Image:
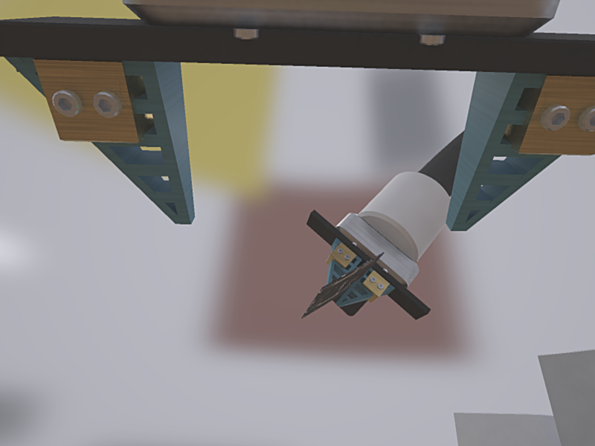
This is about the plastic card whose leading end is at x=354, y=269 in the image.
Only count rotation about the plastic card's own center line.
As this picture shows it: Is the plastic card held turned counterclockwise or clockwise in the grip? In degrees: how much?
16.5° clockwise
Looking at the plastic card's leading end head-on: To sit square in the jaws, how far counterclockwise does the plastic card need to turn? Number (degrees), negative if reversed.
16.5
